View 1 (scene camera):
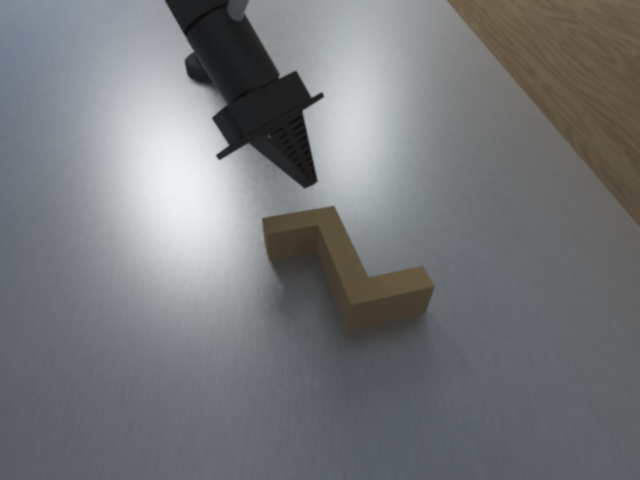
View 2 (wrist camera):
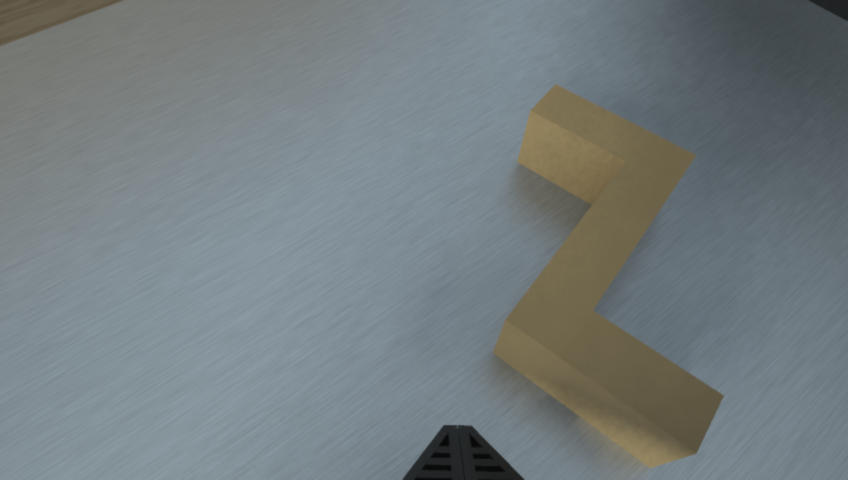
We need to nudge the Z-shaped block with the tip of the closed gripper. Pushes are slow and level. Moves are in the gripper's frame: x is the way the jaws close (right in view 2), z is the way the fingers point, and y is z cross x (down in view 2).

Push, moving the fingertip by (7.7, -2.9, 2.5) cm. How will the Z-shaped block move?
It slides, and turns counterclockwise by about 25° (seen from above).

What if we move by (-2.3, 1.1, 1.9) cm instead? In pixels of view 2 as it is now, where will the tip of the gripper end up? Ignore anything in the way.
(384, 440)

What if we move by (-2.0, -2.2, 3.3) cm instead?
(398, 335)
